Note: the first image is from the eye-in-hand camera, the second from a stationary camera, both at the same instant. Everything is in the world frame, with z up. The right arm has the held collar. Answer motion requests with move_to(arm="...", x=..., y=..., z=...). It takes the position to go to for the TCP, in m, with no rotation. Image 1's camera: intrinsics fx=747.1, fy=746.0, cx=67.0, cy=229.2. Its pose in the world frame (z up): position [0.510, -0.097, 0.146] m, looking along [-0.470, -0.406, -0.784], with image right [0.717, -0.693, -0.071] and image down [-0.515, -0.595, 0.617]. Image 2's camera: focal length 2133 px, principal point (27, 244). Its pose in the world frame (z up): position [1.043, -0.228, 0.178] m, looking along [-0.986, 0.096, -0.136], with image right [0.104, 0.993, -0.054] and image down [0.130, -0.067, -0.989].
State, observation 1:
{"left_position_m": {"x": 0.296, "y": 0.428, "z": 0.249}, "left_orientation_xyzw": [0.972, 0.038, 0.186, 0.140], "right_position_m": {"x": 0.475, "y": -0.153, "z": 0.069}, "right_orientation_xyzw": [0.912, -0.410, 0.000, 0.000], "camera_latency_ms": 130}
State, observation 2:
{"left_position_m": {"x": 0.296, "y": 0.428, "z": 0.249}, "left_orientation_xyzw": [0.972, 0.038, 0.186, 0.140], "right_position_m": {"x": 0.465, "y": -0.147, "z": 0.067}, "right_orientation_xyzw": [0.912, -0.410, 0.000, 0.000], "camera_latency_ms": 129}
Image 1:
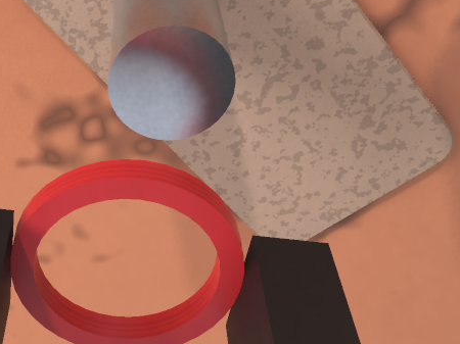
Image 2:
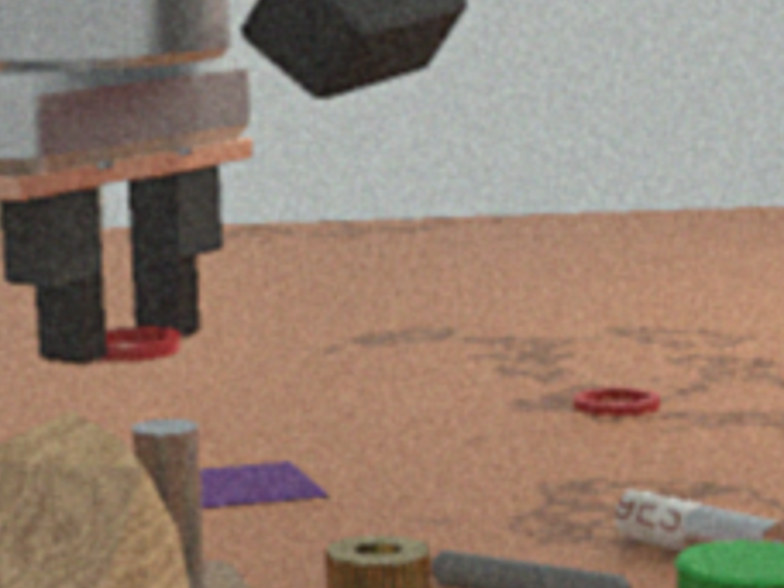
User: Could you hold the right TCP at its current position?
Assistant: move_to(arm="right", x=0.465, y=-0.147, z=0.067)

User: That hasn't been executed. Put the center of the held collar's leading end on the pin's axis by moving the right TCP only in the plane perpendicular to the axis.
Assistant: move_to(arm="right", x=0.480, y=-0.139, z=0.067)
